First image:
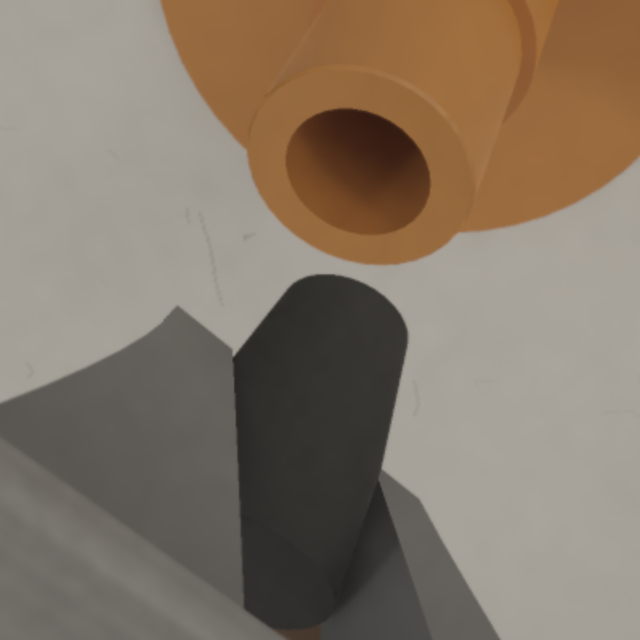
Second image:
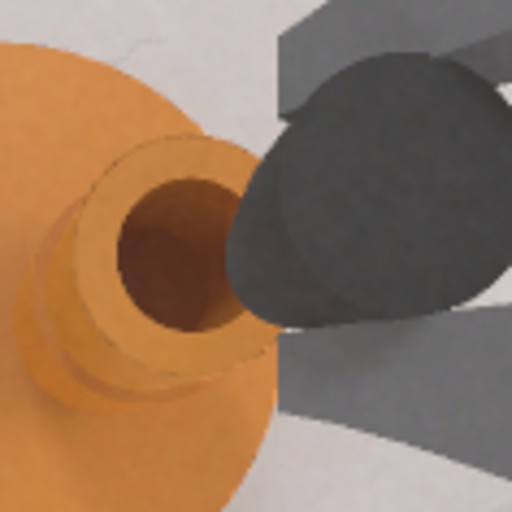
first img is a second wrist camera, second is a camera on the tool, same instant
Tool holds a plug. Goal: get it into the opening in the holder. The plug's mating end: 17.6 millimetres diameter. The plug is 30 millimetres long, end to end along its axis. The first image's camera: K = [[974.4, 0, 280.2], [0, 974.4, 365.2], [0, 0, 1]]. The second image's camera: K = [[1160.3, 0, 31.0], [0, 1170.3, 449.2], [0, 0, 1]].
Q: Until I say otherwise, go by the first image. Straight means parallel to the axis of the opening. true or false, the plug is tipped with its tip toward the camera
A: true
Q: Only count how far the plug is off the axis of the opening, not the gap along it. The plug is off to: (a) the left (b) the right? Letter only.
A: b
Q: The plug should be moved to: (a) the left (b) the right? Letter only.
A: a
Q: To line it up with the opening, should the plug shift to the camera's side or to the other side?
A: the other side
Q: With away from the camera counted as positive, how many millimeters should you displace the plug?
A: 2.3 mm
